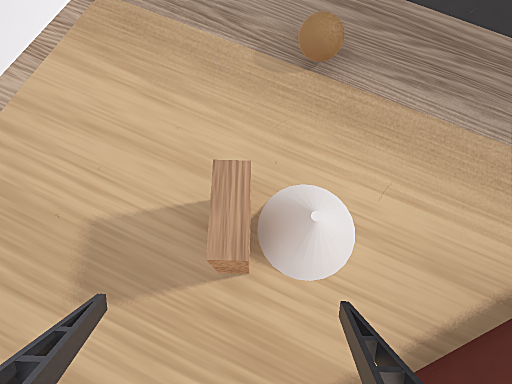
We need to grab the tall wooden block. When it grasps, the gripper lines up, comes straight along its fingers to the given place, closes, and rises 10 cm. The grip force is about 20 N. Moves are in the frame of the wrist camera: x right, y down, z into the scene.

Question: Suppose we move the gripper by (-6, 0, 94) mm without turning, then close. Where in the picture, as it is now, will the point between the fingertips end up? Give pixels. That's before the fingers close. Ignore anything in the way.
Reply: (229, 254)

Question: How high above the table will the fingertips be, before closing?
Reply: 34 mm

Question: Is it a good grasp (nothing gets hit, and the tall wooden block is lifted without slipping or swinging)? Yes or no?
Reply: Yes
